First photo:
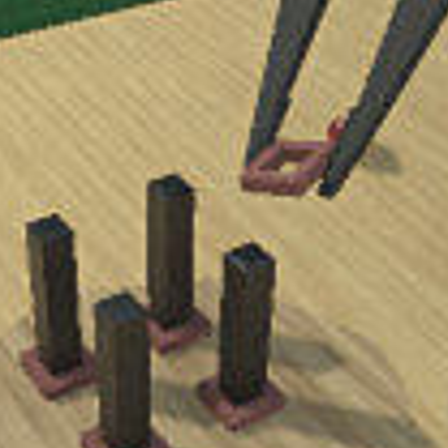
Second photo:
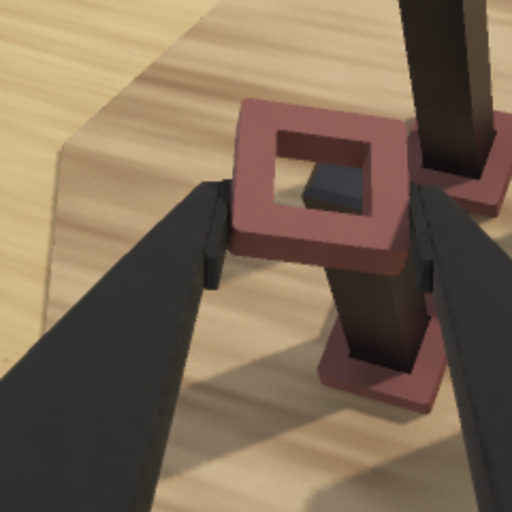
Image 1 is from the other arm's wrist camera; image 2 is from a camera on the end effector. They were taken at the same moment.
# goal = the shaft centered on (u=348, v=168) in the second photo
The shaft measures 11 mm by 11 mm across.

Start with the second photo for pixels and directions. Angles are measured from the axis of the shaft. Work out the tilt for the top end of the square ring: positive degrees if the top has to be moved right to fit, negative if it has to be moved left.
-21°
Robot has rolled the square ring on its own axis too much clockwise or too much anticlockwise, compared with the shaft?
anticlockwise
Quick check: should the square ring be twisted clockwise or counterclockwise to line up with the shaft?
clockwise
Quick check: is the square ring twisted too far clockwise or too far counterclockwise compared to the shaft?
counterclockwise
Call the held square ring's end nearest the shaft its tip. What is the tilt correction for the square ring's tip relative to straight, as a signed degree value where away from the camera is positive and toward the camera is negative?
+3°
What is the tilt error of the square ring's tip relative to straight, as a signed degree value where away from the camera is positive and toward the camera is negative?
-3°
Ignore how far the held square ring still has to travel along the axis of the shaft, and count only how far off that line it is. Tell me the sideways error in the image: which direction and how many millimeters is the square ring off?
Left, 5.3 mm
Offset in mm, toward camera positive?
15.8 mm
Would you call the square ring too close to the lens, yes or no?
Yes
